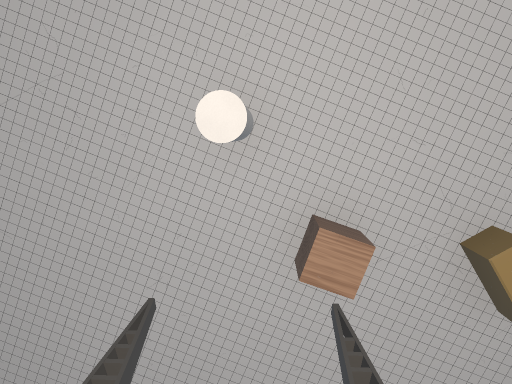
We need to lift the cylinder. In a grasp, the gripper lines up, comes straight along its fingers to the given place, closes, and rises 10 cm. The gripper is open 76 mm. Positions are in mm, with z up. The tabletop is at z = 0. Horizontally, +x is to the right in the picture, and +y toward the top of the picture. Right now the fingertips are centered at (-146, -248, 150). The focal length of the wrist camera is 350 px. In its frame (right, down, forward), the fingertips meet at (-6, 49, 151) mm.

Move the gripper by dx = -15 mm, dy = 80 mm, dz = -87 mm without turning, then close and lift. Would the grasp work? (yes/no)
yes

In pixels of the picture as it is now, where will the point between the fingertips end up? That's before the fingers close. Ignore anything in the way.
(227, 124)

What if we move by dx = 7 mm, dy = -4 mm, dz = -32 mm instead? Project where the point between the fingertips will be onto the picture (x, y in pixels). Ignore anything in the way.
(260, 283)

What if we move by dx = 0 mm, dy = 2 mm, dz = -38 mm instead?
(247, 267)

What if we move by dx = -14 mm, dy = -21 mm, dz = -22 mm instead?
(217, 323)
